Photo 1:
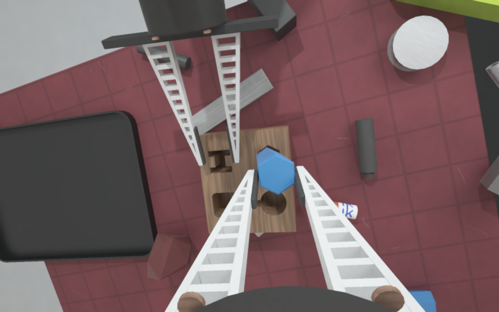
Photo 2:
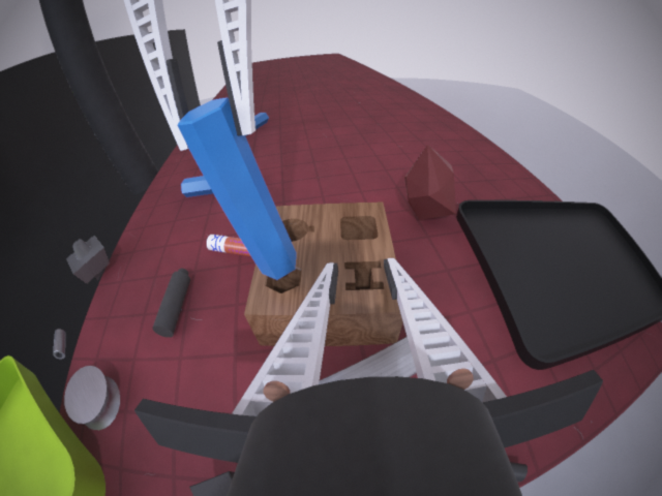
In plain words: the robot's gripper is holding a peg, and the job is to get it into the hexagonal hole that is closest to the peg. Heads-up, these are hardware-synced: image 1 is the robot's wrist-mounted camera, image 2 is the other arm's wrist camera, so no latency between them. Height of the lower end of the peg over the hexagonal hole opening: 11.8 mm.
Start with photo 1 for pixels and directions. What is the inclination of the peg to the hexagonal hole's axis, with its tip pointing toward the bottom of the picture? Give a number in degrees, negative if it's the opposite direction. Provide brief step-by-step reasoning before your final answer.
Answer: Tip at [267, 159]
50 mm back along its center line: [271, 165]
If it were straight, that would be at [261, 172]
The difference has a component of 6.4 px toward the top of the picture
At about 1.34 px/mm, that's 6.4 / 1.34 = 4.8 mm
Its rear end leans asin(4.8 / 50) = 6° that way, so its tip points toward the bottom of the picture
Final answer: 6
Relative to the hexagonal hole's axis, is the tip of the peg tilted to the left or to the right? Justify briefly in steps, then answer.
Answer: Tip at [267, 159]
50 mm back along its center line: [271, 165]
If it were straight, that would be at [261, 172]
The difference has a component of 10.2 px to the right
At about 1.37 px/mm, that's 10.2 / 1.37 = 7.4 mm
Its rear end leans asin(7.4 / 50) = 9° that way, so its tip points to the left
Final answer: left
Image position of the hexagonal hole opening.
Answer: [269, 157]
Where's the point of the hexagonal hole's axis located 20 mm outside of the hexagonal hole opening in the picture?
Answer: [266, 161]
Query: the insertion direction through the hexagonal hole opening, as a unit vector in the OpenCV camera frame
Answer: [0.17, -0.16, 0.97]
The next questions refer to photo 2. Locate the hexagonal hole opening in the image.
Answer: [283, 277]
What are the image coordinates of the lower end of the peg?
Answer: [279, 264]
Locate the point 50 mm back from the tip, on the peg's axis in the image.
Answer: [245, 198]
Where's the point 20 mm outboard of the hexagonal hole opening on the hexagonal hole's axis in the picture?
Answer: [277, 254]
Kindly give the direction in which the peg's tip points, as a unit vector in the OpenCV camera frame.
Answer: [0.20, 0.65, 0.73]
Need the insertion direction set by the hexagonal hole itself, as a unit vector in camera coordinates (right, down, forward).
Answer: [0.05, 0.72, 0.69]
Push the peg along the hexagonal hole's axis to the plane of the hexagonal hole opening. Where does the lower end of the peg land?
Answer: [283, 277]
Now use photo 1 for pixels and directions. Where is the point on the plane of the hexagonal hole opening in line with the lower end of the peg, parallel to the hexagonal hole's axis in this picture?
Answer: [269, 157]
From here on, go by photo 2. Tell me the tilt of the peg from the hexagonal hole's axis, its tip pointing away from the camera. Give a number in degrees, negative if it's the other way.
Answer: 2
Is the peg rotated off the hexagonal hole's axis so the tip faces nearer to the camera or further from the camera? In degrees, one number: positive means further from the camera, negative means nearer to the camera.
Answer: 2
